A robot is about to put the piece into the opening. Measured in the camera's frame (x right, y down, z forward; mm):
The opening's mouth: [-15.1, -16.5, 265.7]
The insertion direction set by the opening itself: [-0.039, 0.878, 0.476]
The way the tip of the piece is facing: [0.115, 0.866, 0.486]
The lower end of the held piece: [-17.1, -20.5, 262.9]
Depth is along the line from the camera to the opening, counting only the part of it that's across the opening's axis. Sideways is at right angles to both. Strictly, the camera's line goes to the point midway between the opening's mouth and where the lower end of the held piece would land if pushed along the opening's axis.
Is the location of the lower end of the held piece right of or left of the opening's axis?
Left
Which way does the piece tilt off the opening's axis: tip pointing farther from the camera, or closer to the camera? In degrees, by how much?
0°
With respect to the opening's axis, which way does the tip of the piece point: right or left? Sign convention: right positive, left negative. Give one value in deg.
9
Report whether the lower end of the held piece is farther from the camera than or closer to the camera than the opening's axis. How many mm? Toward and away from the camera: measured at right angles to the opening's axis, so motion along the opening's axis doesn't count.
0.5 mm closer
